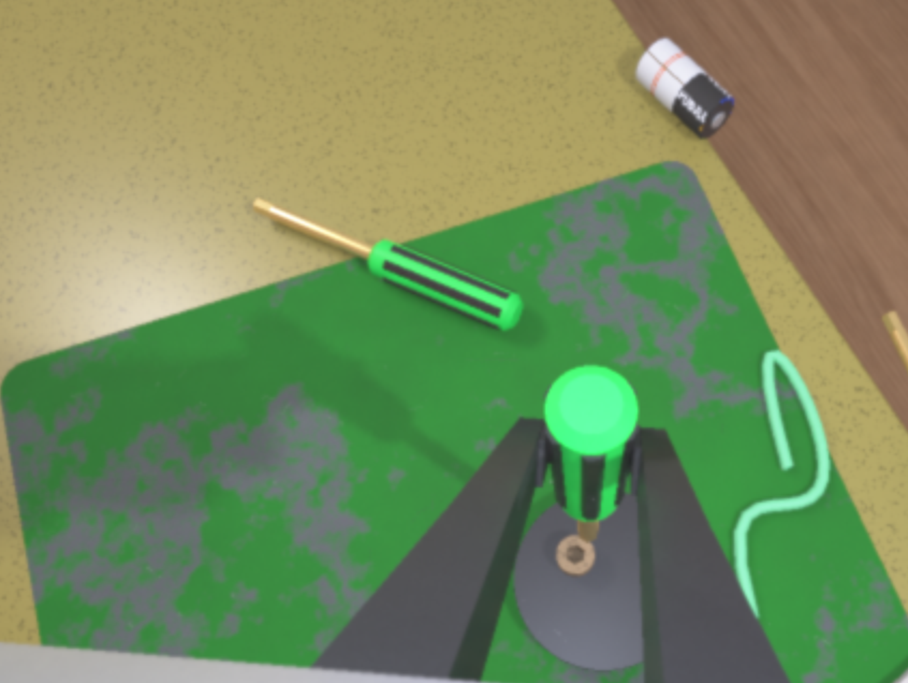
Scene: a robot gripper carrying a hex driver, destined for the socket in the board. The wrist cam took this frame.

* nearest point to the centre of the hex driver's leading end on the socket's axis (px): (574, 536)
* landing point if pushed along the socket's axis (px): (587, 551)
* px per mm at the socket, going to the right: 2.3
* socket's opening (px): (575, 554)
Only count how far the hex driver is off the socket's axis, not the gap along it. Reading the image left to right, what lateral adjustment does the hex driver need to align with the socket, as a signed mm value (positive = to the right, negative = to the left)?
-5 mm
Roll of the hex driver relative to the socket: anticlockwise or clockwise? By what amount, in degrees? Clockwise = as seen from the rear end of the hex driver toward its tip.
Unclear from this view: somewhere between 12° clockwise and 16° anticlockwise. A closer look or another angle would help.
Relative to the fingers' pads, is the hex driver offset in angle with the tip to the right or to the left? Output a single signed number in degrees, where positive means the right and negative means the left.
0
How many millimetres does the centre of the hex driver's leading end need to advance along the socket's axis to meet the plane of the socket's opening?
Hard to tell when looking along the axis: about 14 to 49 mm. A side view would settle it.
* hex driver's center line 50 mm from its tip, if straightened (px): (588, 504)
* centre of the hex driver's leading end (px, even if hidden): (587, 533)
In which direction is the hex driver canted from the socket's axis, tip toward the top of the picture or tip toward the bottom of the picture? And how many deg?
0°
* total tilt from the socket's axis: 0°
